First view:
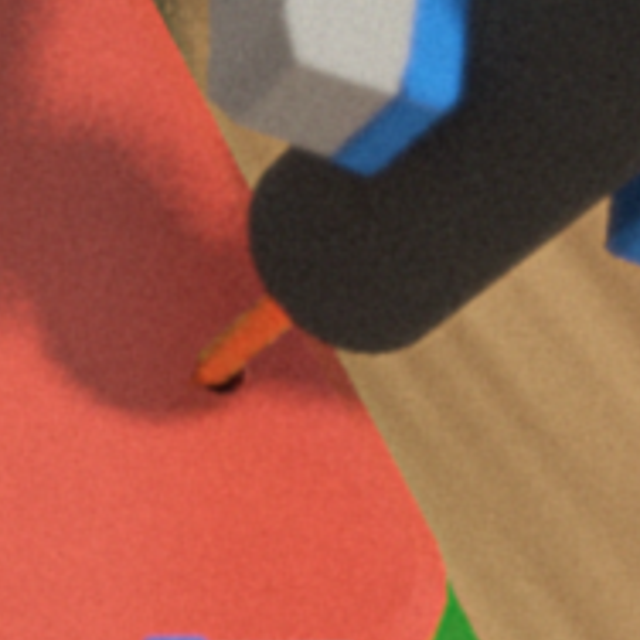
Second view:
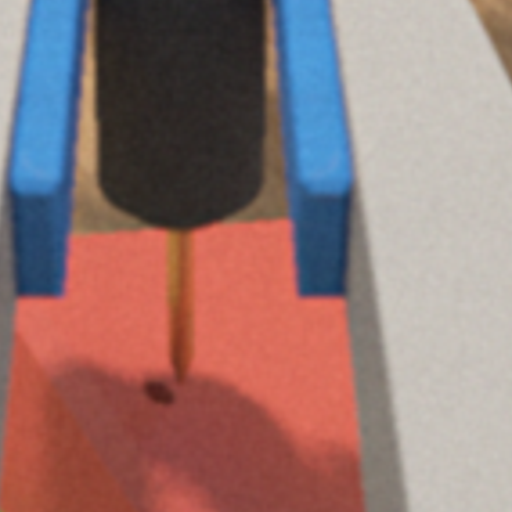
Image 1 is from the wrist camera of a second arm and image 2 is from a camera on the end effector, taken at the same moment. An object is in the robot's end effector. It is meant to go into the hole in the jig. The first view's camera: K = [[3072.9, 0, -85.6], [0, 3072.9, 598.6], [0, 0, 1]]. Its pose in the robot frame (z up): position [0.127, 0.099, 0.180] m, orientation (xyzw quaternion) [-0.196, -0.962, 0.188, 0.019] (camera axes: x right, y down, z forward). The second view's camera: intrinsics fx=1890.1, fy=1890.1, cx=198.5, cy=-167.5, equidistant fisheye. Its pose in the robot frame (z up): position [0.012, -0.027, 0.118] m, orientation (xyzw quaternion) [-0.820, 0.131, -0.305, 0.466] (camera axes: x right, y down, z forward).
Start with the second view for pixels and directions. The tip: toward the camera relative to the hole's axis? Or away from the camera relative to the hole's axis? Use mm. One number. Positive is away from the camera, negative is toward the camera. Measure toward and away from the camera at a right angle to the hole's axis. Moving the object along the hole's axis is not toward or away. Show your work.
The second view: tip at [181, 385], hole at [159, 391]
The first view: tip at [190, 385], hole at [222, 371]
Let g be the gap along the axis, d the offset away from the second view's camera, and s the offset to the right in the second view
s ≈ 1.1 mm
In the second view it looks 1.1 mm out along the axis: 0.79 g + 0.62 d = 1.1
In the first view it looks -0.9 mm out along the axis: 0.44 g - 0.85 d + 0.28 s = -0.9
Solving: g = 0.2 mm, d = 1.5 mm
Final answer: 1.5
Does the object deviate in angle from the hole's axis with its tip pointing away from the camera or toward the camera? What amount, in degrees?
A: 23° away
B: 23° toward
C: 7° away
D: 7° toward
C
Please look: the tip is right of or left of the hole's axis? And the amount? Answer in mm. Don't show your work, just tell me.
1.1 mm right
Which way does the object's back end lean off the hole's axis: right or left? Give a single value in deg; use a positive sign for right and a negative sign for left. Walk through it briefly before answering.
Tip at [181, 385]
30 mm back along its center line: [180, 9]
If it were straight, that would be at [364, 37]
The difference has a component of 175.5 px left
At about 16.53 px/mm, that's 175.5 / 16.53 = 10.6 mm
Its back end leans asin(10.6 / 30) = 21° that way, so its tip points right
Final answer: -21
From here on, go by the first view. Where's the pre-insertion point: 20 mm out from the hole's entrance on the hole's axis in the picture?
[247, 178]
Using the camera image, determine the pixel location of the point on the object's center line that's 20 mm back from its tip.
[374, 226]
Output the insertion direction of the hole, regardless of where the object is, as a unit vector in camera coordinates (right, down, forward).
[0.04, 0.37, 0.93]
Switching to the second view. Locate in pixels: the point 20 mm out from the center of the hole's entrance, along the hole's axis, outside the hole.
[276, 169]
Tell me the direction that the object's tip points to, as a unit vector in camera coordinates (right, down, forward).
[0.00, 0.91, 0.42]
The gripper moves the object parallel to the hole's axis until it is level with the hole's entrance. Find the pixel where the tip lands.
[180, 387]
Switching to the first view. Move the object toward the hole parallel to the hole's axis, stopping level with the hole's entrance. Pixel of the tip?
[190, 386]
